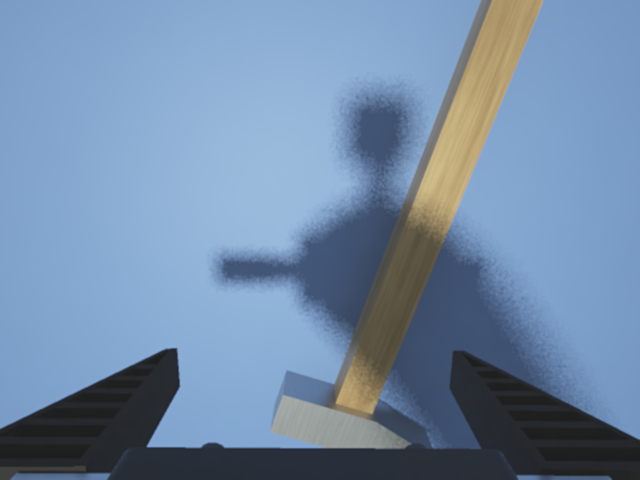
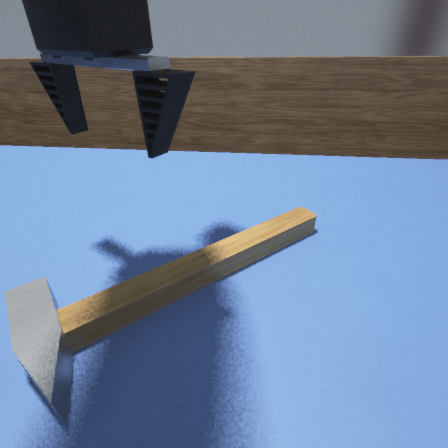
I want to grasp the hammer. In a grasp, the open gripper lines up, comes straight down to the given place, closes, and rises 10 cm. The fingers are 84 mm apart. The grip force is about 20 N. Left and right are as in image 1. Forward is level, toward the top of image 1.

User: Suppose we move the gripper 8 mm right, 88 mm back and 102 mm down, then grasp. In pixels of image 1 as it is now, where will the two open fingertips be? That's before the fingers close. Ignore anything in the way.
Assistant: (261, 405) and (397, 406)

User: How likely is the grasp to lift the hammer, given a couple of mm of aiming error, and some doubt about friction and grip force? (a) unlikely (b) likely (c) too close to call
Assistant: b

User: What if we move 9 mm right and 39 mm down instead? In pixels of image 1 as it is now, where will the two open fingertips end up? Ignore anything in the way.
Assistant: (234, 314) and (439, 316)

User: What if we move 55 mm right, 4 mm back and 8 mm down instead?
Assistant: (353, 363) and (604, 364)

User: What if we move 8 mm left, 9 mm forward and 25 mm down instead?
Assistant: (179, 307) and (408, 309)

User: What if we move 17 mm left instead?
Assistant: (121, 367) and (394, 369)

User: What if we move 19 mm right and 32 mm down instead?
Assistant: (255, 322) and (470, 324)

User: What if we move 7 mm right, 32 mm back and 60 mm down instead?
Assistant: (244, 360) and (419, 361)

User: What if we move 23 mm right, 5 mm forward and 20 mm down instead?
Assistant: (261, 325) and (496, 327)

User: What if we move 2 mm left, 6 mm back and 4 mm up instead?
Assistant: (168, 393) and (446, 395)
